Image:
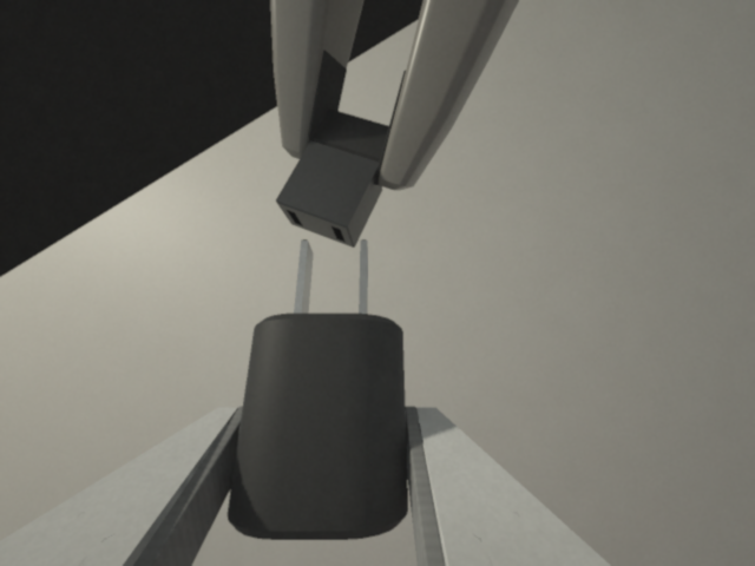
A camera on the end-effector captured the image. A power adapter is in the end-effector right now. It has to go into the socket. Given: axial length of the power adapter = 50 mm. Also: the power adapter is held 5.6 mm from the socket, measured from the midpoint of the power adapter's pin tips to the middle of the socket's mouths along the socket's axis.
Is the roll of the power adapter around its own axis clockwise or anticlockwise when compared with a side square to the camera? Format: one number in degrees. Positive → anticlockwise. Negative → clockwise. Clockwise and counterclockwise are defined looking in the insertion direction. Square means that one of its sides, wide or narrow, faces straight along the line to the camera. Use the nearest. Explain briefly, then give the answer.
Across its tip, its midline runs from (304, 245) to (367, 245)
Square to the camera, that would run from (303, 243) to (367, 247)
So it's rolled about 8° anticlockwise
Answer: 8
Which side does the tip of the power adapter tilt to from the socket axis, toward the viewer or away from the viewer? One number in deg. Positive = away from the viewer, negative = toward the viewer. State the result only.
13
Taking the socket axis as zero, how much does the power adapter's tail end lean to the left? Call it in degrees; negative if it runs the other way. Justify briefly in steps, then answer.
Tip at (336, 245)
50 mm back along its center line: (321, 513)
If it were straight, that would be at (218, 478)
The difference has a component of 97.1 px to the right
At about 5.67 px/mm, that's 97.1 / 5.67 = 17.1 mm
Its tail end leans asin(17.1 / 50) = 20° that way, so its tip points to the left
Answer: -20
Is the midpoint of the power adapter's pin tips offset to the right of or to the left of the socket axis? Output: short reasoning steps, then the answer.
Tip at (336, 245), socket at (316, 226)
Gap along the axis ≈ 5.6 mm
Pushed straight in, it lands at (346, 224)
Its miss has a component of 26.1 px to the right
Scale that way ≈ 4.22 px/mm
Offset = 26.1 / 4.22 = 6.2 mm
Answer: Right
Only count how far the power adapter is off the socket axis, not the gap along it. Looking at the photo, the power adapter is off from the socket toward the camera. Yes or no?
Yes
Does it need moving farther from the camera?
Yes.
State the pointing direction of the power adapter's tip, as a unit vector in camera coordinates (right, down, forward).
[0.00, -0.93, 0.36]
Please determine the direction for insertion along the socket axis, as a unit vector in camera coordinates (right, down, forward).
[0.40, -0.88, 0.25]
